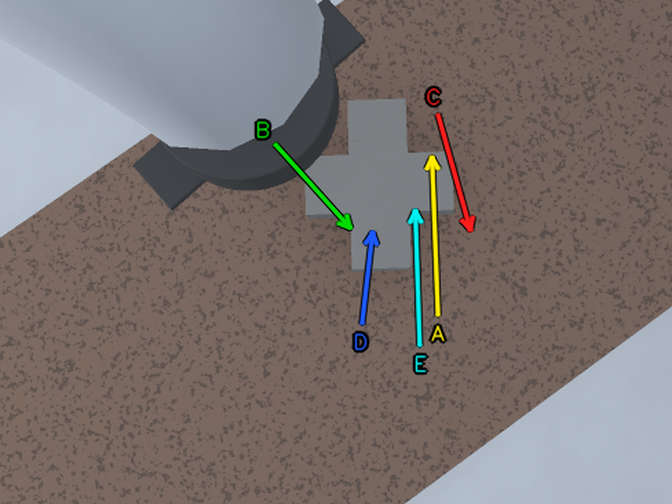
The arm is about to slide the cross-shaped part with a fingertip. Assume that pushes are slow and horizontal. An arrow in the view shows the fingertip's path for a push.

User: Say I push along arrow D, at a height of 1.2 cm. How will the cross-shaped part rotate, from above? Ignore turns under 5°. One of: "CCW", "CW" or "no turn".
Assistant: no turn
